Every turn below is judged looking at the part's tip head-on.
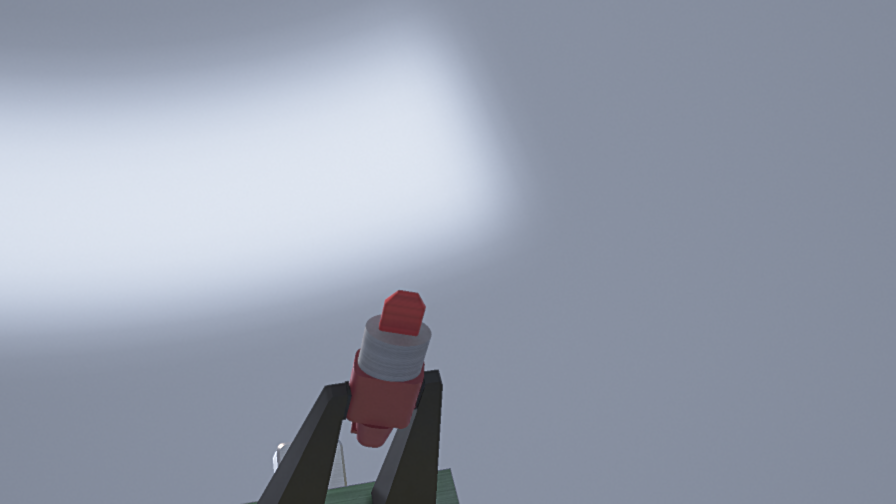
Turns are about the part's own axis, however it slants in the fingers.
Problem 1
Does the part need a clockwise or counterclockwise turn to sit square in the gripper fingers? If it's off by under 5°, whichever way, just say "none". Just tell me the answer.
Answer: Counterclockwise
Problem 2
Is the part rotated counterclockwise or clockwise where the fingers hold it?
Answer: Clockwise
